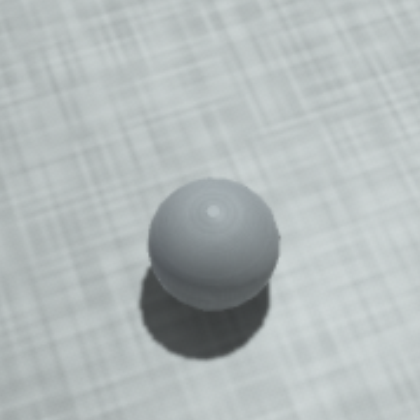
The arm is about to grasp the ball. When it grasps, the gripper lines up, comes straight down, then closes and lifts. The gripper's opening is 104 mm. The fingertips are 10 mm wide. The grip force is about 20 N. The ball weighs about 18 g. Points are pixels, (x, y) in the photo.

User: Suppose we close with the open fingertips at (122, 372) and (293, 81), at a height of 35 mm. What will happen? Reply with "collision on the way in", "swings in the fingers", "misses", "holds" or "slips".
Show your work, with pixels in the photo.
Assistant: Way in: clear.
The fingers overlap it by 4 mm from their tips.
They meet a corner or a slope.
That's too steep for friction to hold.
Answer: slips
